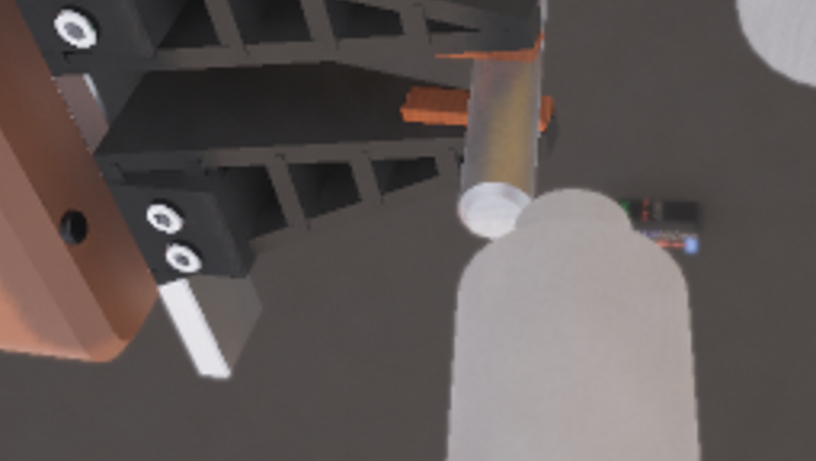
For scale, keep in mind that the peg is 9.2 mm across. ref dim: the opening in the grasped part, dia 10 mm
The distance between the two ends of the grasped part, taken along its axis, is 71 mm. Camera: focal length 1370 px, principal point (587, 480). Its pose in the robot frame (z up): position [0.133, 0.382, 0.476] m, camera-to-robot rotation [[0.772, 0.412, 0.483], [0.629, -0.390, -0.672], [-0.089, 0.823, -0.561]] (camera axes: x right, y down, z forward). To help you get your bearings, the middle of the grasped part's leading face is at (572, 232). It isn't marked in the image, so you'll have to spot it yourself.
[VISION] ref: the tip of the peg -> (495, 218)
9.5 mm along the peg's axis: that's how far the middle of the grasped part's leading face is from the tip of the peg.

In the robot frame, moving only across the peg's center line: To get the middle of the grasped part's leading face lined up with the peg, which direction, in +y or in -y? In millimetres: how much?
-y, 11.3 mm
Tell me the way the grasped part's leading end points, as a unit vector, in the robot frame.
[-0.06, -0.09, -0.99]
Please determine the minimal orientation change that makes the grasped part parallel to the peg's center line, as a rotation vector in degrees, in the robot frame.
[1, -1, 0]
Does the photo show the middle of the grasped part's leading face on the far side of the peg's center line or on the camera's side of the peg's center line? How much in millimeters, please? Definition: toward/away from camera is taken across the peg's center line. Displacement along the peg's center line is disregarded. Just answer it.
Camera's side, 7.5 mm
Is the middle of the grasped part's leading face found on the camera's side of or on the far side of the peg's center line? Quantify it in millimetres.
Camera's side, 7.5 mm
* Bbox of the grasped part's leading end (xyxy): [513, 187, 631, 274]
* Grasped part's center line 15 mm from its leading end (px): (572, 331)
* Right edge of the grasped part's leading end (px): (631, 235)
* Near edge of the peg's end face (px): (496, 196)
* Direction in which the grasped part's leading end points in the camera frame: [-0.01, -0.81, 0.59]
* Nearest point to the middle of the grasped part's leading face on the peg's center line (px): (491, 274)
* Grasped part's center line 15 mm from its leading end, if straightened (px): (569, 331)
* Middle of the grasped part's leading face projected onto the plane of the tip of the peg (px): (574, 175)
